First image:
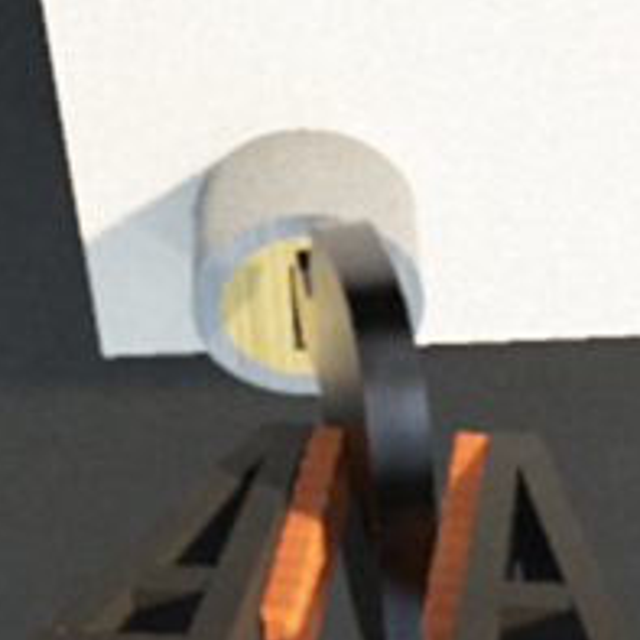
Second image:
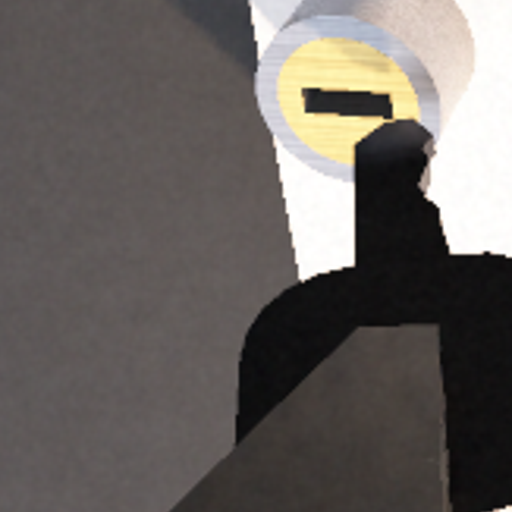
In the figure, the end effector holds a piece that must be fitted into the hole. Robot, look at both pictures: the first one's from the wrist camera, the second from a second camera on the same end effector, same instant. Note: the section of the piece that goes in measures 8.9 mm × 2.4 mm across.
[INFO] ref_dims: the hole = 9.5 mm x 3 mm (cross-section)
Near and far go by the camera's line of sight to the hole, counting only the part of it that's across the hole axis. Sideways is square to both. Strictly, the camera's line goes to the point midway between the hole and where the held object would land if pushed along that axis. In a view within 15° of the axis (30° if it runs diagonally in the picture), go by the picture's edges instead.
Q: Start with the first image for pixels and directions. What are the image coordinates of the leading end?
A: x=309, y=273
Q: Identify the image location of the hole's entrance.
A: x=309, y=307
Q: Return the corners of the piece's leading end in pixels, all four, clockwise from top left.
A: x=292, y=259, x=322, y=255, x=325, y=287, x=295, y=290
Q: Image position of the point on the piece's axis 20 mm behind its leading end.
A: x=343, y=371
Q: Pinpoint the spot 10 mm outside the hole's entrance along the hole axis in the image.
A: x=312, y=387
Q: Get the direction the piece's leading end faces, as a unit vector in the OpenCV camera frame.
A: [-0.26, -0.42, 0.87]
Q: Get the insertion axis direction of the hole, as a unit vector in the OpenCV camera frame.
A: [-0.13, -0.69, 0.71]
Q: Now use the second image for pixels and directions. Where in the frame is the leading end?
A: x=400, y=129
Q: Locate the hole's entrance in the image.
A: x=347, y=102
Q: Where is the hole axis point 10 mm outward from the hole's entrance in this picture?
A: x=312, y=157
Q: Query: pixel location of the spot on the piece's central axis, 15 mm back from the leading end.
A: x=404, y=234
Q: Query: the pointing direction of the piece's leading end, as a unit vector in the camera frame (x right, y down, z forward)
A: [-0.10, -0.75, 0.66]
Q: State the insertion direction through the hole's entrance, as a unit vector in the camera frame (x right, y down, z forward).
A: [0.22, -0.66, 0.72]
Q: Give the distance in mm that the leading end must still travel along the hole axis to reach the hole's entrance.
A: 3.8 mm
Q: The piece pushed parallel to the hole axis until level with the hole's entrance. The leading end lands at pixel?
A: x=412, y=108
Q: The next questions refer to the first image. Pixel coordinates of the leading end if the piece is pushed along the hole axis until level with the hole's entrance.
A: x=308, y=243
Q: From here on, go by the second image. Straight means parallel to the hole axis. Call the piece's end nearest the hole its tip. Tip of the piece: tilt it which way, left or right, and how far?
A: 19° to the right
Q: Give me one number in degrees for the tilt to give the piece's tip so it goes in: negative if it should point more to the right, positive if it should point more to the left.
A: -19°
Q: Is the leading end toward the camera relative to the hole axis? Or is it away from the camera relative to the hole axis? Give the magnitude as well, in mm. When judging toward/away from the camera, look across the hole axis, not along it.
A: 3.6 mm toward
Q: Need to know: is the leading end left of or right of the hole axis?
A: right
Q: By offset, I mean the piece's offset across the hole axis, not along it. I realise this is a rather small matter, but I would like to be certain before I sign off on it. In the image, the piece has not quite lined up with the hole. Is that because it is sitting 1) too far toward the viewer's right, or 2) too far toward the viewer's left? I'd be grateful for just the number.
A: 1
